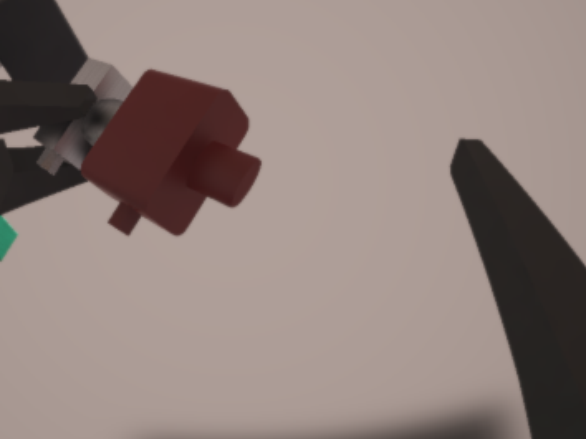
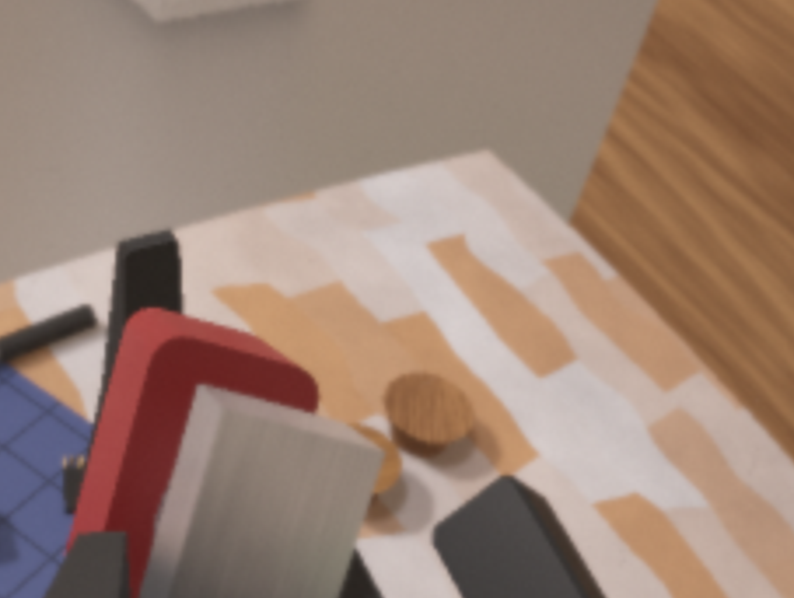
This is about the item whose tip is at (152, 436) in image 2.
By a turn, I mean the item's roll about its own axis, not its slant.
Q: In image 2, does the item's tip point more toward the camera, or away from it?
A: away
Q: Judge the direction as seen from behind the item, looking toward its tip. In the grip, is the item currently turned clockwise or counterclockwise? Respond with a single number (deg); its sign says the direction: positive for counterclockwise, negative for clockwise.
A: -16
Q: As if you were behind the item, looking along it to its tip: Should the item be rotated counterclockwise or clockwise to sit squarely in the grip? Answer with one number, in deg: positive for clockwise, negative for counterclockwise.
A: -16
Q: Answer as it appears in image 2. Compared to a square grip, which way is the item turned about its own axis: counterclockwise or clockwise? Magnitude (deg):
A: clockwise, 16°
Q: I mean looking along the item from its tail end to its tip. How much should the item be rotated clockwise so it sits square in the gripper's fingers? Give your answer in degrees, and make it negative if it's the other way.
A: -16
